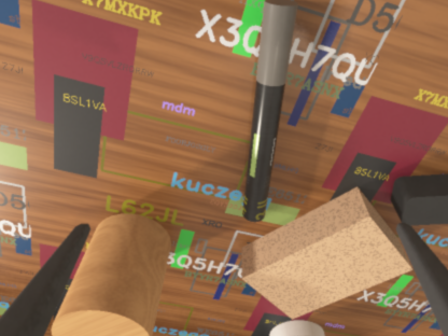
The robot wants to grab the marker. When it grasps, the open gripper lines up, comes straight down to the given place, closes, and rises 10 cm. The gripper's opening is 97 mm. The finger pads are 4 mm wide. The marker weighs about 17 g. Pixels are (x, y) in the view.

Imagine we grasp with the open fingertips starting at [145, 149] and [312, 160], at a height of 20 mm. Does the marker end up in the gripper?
No
